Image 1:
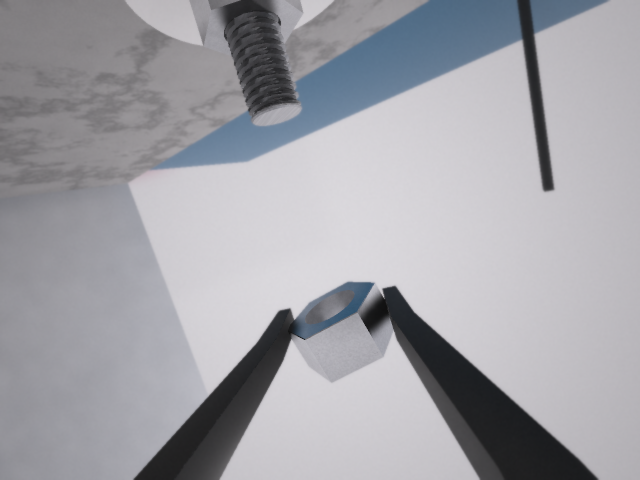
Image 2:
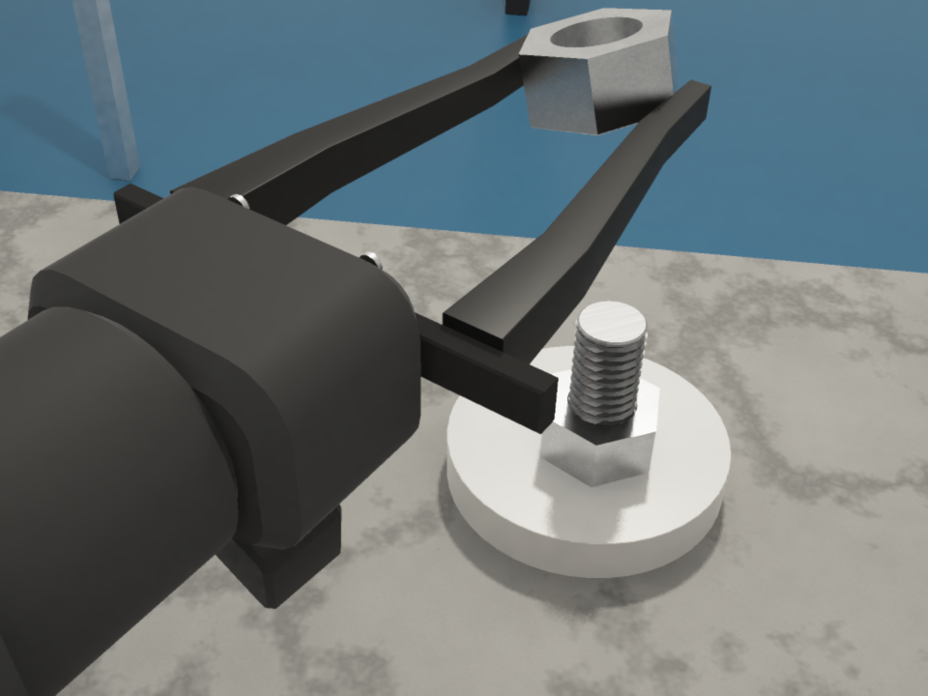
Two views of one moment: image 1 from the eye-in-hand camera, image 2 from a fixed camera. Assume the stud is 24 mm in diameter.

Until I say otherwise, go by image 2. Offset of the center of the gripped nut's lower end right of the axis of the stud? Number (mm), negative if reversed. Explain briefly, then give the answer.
Leading end at (605, 105), stud at (612, 321)
Gap along the axis ≈ 84.6 mm
Pushed straight on, it lands at (580, 344)
Its miss has a component of 29.1 px left
Scale that way ≈ 3.11 px/mm
Offset = 29.1 / 3.11 = 9.4 mm
So: -9.4
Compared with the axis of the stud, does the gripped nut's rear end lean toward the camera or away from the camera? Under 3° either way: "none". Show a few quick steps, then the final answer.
If it were straight, the gripped nut would be seen about 63° from end-on
It's seen about 71° from end-on
Its rear end leans 71 - 63 = 8° away from the camera, so its leading end points toward the camera
So: Away
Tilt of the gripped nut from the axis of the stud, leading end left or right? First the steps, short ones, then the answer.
Leading end at (605, 105)
20 mm back along its center line: (596, 33)
If it were straight, that would be at (612, 36)
The difference has a component of 17.0 px left
At about 3.82 px/mm, that's 17.0 / 3.82 = 4.5 mm
Its rear end leans asin(4.5 / 20) = 13° that way, so its leading end points right
So: Right
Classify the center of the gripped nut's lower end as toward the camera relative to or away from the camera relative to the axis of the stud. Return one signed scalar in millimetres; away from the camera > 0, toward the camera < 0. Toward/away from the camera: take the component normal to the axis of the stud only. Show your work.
Image 2: leading end at (605, 105), stud at (612, 321)
Image 1: leading end at (329, 306), stud at (277, 116)
Let g be the gap along the axis, d the offset away from image 2's camera, and s the offset to the right in image 2
s ≈ -9.4 mm
In image 2 it looks 58.3 mm out along the axis: 0.79 g + 0.61 d + 0.01 s = 58.3
In image 1 it looks -0.4 mm across the axis (right is positive): 0.58 d - 0.81 s = -0.4
Solving: g = 84.6 mm, d = -13.8 mm
So: -13.8
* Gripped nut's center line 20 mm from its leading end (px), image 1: (351, 343)
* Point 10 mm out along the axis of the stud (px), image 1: (283, 139)
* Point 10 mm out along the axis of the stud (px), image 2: (615, 297)
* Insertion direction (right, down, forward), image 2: [-0.02, 0.77, 0.64]
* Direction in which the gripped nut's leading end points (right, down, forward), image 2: [0.19, 0.85, 0.50]
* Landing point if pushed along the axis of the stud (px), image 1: (272, 105)
